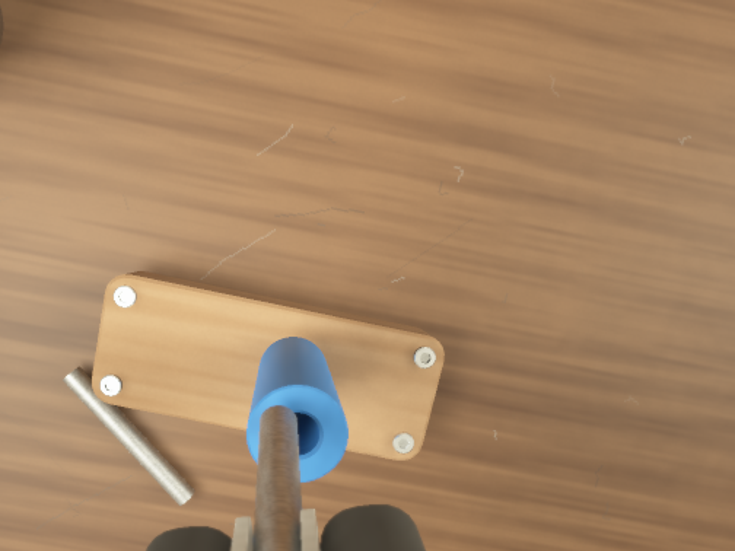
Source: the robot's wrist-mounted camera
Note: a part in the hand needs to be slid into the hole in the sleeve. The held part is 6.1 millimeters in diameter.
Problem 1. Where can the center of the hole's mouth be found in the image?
(297, 435)
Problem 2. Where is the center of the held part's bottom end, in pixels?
(278, 421)
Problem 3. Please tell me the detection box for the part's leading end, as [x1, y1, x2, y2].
[259, 405, 297, 438]
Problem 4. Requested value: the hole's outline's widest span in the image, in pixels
45
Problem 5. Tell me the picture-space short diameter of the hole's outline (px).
43
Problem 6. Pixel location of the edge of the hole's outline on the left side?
(275, 435)
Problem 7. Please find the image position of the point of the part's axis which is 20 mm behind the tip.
(278, 494)
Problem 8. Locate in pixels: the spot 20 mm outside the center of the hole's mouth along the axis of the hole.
(300, 479)
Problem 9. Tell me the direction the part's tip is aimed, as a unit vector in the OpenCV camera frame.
[-0.01, -0.39, 0.92]
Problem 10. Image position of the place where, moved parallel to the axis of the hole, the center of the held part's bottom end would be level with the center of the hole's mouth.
(278, 415)
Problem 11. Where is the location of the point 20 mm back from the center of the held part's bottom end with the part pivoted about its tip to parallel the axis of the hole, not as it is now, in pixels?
(276, 464)
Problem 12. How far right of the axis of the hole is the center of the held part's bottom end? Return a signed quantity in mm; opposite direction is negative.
-3.1
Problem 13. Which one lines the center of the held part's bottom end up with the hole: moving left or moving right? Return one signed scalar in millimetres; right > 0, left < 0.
3.1
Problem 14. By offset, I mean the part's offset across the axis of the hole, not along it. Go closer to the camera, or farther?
Farther.
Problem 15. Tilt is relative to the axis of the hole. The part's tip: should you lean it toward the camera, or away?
away
